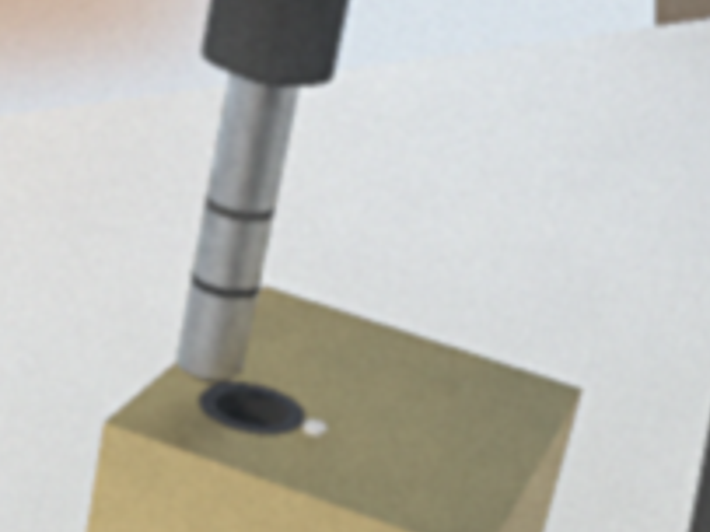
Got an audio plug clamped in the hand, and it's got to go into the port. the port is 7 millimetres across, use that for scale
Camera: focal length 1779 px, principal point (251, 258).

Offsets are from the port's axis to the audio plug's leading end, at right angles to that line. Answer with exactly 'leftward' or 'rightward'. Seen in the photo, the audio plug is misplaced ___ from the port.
leftward
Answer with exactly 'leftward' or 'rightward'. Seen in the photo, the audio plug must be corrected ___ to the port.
rightward
